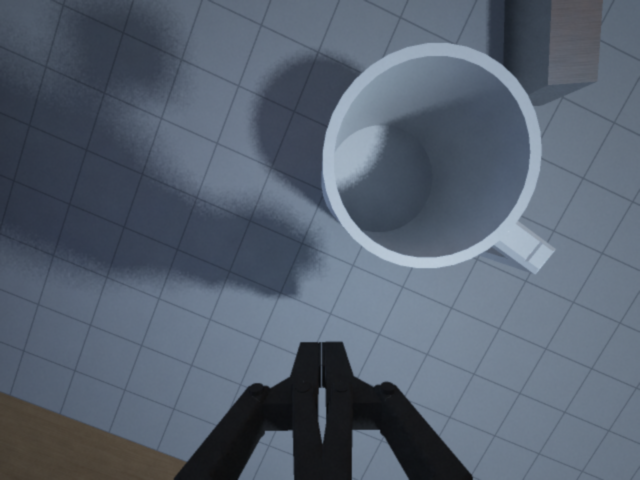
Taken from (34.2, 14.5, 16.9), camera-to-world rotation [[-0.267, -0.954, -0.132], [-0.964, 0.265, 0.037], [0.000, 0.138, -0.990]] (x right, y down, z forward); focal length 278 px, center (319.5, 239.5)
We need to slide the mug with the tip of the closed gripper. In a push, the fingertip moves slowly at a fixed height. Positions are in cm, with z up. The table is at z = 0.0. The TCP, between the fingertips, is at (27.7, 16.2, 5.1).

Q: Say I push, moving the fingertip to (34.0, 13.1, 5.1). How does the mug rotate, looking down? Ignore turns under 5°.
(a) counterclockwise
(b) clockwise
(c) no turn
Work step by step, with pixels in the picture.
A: The push goes from (321, 351) to (352, 196).
In the picture, it goes mostly up.
The center of mass is at (404, 182). Projected to the push's height, it's at (416, 180).
The push's line passes left of the center of mass.
Pushing up, left of the center of mass, turns it clockwise.
Answer: b
